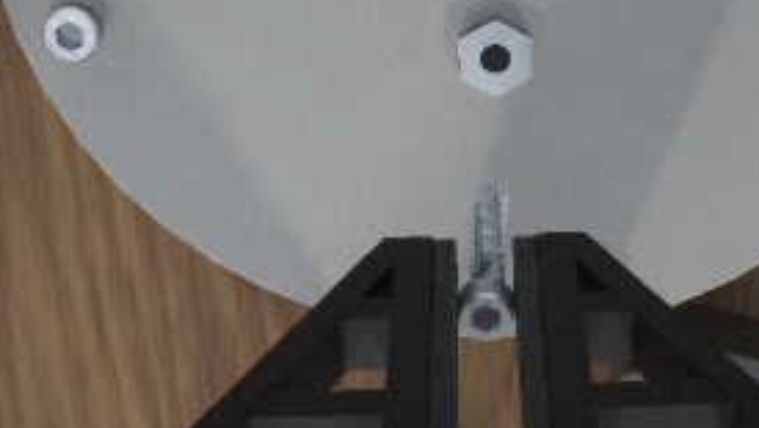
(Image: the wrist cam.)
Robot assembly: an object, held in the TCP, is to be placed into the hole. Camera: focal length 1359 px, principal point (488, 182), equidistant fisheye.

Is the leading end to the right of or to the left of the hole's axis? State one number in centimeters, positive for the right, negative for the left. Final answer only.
-0.11

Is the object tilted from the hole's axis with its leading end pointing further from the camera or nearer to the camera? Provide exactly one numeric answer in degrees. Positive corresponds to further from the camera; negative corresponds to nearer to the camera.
+1

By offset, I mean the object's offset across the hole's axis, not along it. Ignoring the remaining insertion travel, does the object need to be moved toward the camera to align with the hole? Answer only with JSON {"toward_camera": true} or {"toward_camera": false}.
{"toward_camera": true}

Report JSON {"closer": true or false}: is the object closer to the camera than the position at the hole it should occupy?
{"closer": false}

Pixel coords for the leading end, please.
(491, 197)

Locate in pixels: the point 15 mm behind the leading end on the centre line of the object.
(487, 283)

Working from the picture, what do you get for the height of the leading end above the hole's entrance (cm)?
2.55 cm

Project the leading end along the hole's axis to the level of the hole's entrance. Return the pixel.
(487, 85)

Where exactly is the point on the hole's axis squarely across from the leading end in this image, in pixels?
(501, 167)
